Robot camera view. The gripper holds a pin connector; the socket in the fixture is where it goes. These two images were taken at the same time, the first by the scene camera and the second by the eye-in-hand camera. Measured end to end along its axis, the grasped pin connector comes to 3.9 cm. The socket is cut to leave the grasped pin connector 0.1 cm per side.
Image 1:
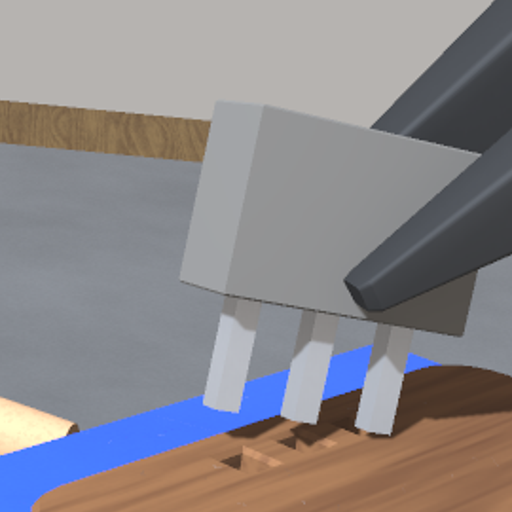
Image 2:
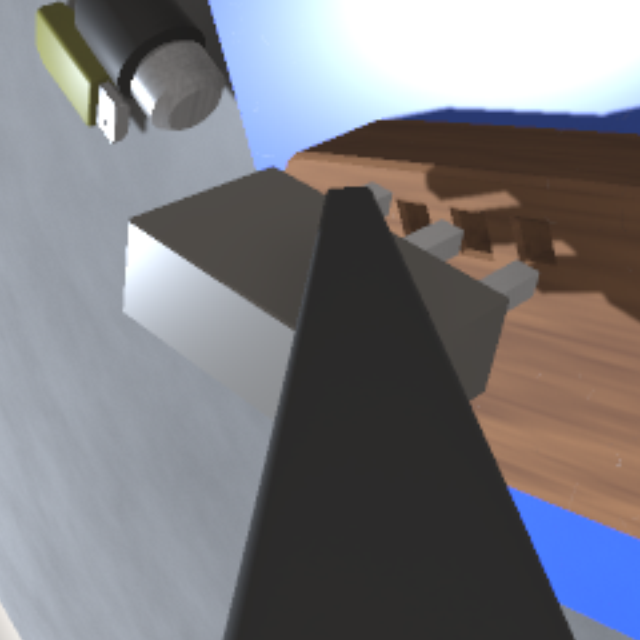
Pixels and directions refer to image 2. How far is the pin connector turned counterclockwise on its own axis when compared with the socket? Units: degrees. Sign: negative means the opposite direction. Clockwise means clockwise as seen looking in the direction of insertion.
-24.6
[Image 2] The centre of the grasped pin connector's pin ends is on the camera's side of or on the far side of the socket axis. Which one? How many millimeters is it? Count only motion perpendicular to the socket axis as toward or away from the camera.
far side, 0.5 mm
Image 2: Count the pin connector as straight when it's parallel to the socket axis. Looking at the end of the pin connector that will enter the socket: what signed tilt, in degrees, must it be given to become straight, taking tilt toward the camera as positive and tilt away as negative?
14.9°
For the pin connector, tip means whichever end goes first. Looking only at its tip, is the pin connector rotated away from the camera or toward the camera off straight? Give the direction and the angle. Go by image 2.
Away from the camera, 14.9°
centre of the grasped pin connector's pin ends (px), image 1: [298, 419]
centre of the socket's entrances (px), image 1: [302, 440]
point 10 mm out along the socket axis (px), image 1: [312, 371]
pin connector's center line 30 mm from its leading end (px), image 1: [346, 198]
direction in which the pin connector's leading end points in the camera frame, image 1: [-0.20, 0.97, 0.14]
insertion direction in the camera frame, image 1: [-0.11, 0.92, 0.37]
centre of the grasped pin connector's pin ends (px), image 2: [450, 236]
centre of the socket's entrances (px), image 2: [471, 233]
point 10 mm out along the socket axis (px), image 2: [413, 262]
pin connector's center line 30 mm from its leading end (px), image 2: [291, 314]
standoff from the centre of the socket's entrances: 3.0 mm
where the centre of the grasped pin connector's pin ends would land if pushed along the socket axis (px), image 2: [467, 228]
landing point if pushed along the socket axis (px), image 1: [294, 440]
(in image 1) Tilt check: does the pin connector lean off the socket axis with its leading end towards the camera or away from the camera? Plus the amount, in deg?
towards, 14.5°
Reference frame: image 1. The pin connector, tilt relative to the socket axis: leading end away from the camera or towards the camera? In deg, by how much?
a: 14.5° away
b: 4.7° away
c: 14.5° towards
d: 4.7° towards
c
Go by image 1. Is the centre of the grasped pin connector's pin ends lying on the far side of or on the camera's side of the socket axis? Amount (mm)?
camera's side, 0.3 mm
